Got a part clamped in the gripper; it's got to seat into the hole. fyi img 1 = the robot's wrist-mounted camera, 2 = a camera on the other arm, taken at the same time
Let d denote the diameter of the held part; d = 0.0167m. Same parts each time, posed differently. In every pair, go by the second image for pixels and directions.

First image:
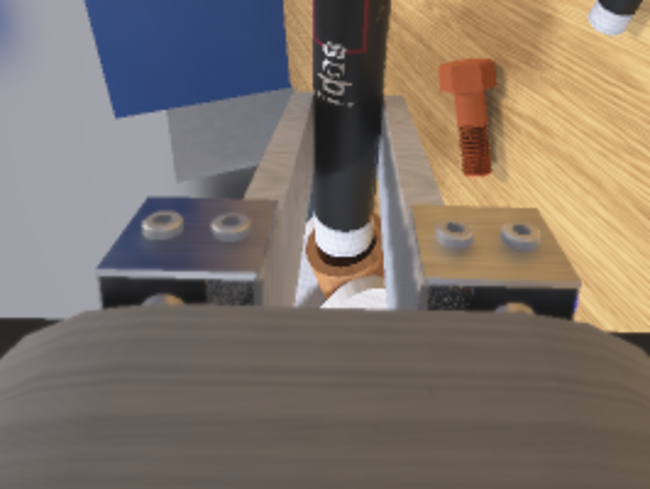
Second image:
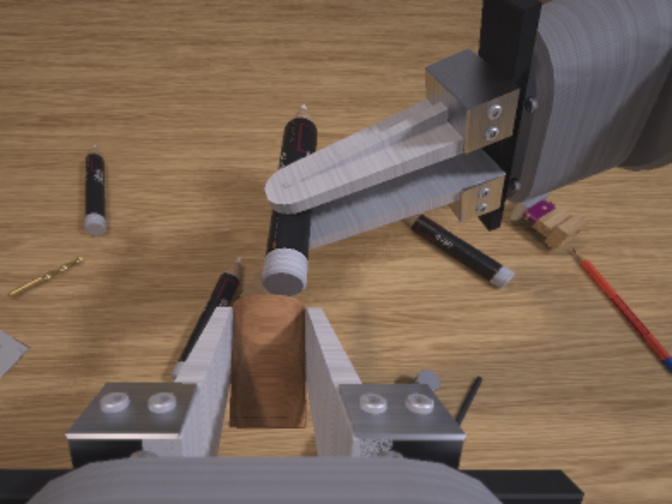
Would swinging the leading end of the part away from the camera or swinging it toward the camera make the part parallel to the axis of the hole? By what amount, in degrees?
15.0 degrees away
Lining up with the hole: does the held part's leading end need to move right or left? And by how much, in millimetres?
5.3 mm left
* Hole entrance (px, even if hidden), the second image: [269, 306]
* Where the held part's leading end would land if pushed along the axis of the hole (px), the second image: [283, 306]

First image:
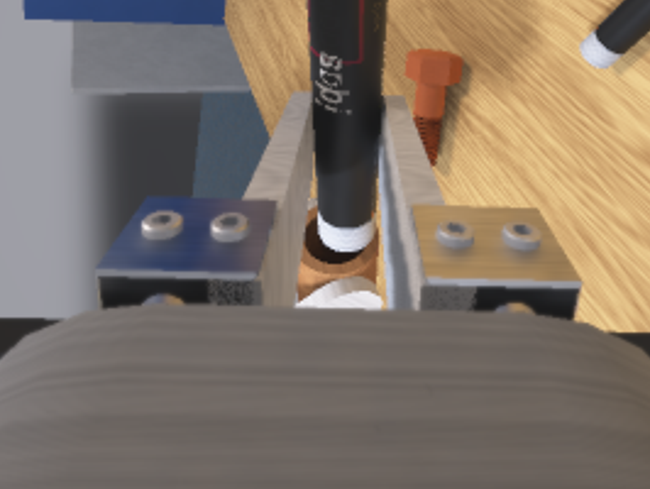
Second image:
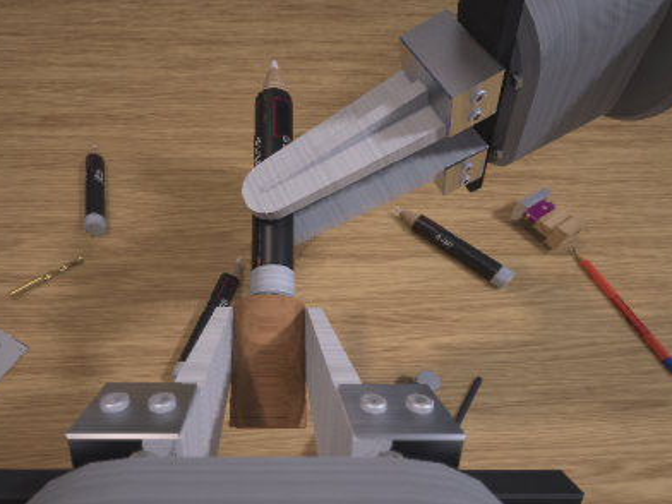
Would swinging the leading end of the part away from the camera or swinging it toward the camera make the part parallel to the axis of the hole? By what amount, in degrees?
0.1 degrees away
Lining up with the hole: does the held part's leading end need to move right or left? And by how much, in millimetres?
1.2 mm left
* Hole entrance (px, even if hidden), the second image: [269, 306]
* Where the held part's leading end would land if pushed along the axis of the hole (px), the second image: [272, 308]

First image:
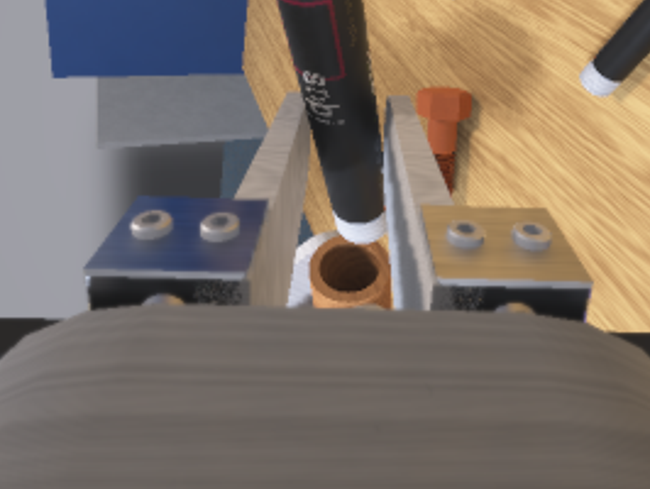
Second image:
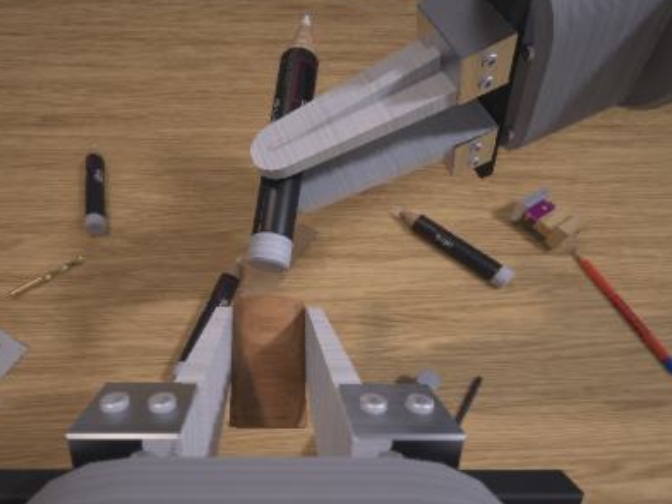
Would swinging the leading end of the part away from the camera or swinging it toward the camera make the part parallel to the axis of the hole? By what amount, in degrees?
7.1 degrees toward
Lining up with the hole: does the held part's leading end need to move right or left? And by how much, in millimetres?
0.7 mm right
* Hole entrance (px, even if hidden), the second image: [269, 306]
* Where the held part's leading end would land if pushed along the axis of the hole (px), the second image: [267, 311]

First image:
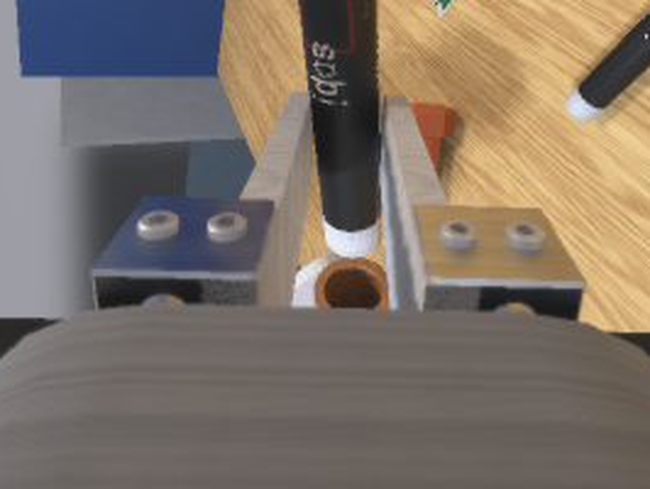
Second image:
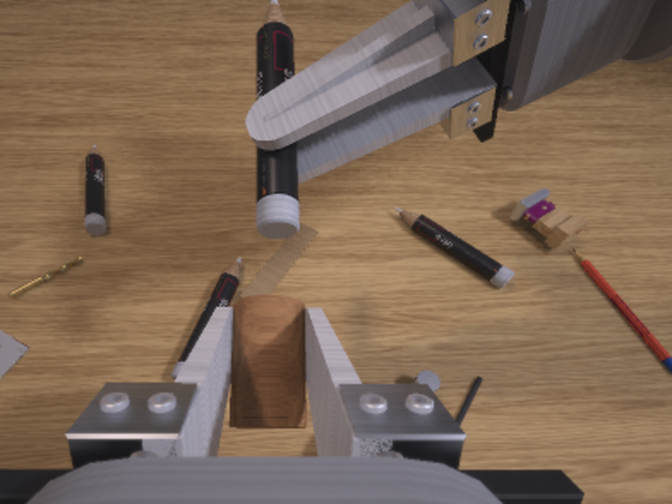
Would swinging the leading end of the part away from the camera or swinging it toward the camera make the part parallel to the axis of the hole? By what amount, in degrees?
2.5 degrees toward
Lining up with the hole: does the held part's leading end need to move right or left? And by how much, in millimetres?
3.2 mm left
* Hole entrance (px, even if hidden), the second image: [269, 306]
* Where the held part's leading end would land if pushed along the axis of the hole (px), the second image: [277, 305]

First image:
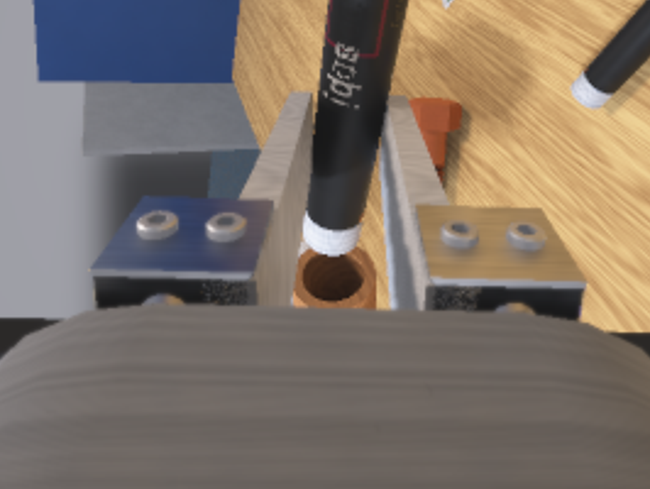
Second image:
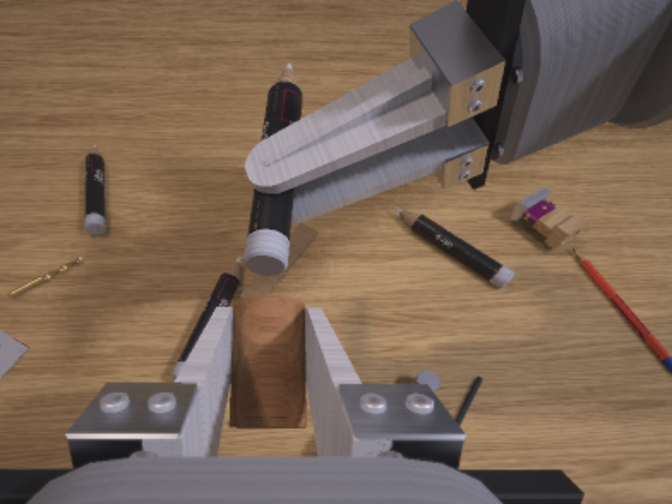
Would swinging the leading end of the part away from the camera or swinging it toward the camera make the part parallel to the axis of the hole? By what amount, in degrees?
7.1 degrees away
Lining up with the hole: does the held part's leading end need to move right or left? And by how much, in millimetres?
1.6 mm right
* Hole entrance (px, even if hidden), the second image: [269, 306]
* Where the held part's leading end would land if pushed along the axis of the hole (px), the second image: [264, 306]
